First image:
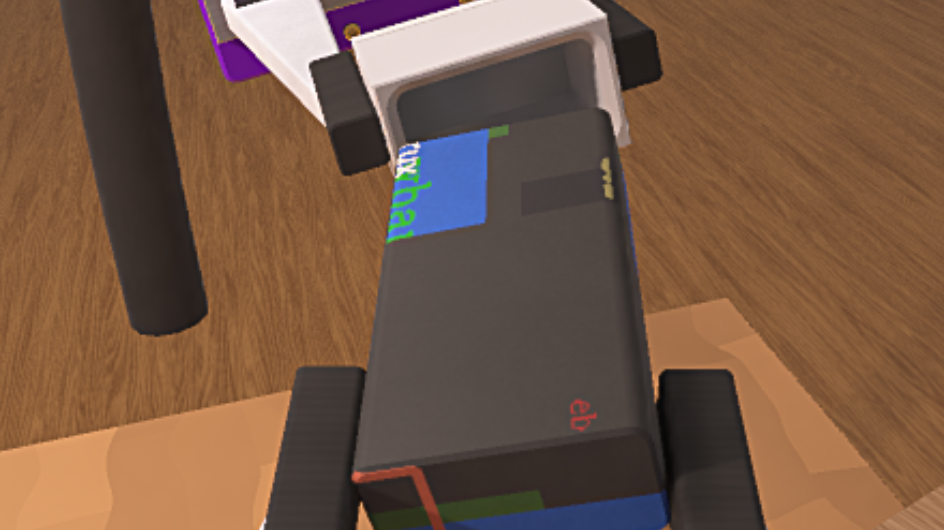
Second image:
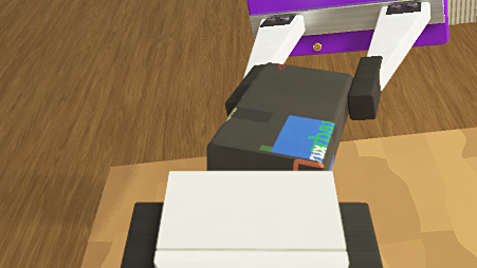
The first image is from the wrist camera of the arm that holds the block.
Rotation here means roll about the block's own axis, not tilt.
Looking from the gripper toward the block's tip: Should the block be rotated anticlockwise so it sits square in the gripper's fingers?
No
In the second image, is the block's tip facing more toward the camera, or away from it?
Toward
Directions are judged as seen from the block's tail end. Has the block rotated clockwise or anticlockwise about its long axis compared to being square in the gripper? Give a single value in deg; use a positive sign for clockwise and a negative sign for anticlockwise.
-13
